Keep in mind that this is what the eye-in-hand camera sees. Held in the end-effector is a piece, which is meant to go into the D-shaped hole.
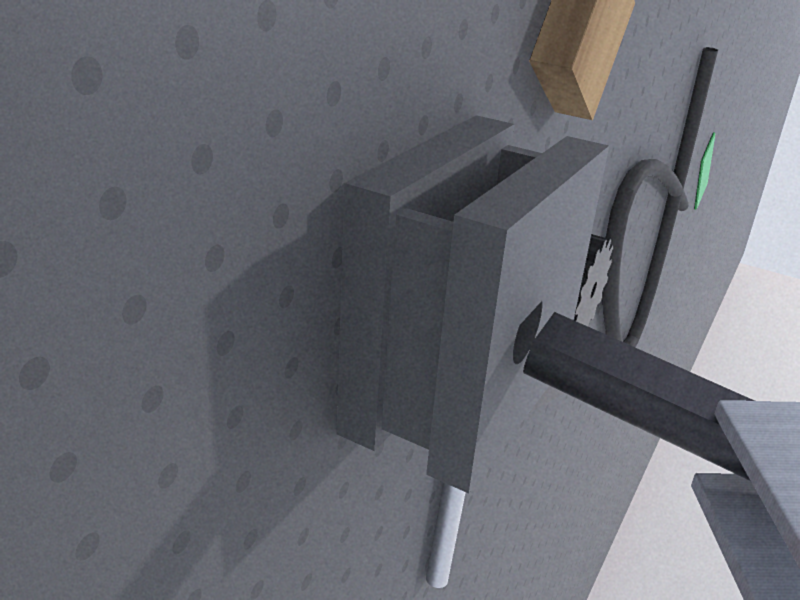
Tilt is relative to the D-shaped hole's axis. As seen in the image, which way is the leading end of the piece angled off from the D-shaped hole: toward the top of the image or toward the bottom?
top
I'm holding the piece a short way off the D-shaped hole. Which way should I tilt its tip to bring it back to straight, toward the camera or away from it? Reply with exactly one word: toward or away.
away
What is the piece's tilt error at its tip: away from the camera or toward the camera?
The tip is off by 6° toward the camera.
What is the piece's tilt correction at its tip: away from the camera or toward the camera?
The tip needs 6° away from the camera.
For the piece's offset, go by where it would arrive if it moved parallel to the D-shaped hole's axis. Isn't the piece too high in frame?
No
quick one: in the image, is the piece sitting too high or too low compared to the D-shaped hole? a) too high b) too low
b
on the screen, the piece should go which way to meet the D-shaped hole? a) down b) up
b
